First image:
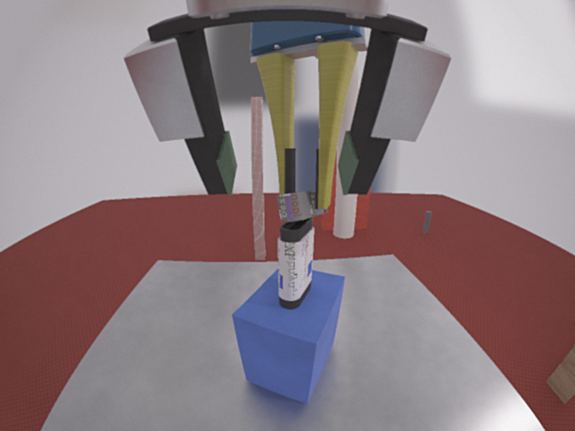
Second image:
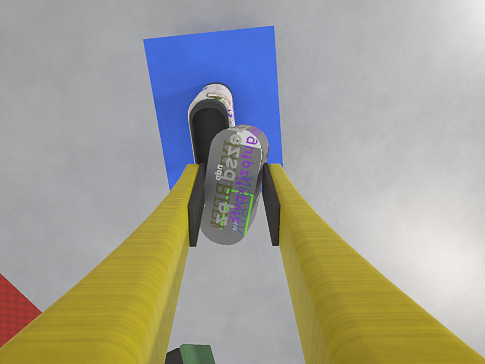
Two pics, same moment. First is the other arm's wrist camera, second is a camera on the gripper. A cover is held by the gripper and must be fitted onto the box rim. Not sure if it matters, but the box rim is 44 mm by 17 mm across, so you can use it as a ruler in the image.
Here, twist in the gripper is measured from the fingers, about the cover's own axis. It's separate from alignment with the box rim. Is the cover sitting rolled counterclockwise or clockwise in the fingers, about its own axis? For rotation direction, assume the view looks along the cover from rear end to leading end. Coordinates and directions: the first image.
Clockwise
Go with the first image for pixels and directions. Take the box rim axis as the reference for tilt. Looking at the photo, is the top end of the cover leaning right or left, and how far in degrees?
Left, 9°
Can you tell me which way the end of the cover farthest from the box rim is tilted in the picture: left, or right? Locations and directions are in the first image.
Left
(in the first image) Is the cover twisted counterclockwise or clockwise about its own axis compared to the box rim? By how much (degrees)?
Clockwise, 15 degrees
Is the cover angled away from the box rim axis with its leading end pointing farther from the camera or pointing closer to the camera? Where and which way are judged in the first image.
Closer
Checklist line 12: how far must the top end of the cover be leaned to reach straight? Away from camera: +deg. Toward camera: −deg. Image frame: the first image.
-12°
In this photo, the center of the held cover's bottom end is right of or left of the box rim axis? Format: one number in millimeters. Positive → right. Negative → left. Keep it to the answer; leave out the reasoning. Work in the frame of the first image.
7
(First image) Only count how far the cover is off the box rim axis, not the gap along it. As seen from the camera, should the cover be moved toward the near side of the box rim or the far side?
far
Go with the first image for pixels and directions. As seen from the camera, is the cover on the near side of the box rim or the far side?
near
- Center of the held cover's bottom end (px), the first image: [305, 216]
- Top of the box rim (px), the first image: [297, 221]
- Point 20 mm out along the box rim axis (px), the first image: [297, 199]
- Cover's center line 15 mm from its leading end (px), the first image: [302, 197]
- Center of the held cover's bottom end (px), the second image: [239, 178]
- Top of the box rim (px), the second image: [212, 150]
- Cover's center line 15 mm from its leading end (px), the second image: [231, 186]
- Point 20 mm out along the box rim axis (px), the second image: [209, 163]
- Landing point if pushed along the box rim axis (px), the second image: [239, 171]
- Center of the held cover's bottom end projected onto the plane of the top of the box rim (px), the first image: [305, 228]
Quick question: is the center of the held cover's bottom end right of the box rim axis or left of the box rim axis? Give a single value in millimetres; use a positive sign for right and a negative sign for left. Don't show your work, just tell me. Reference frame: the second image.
13
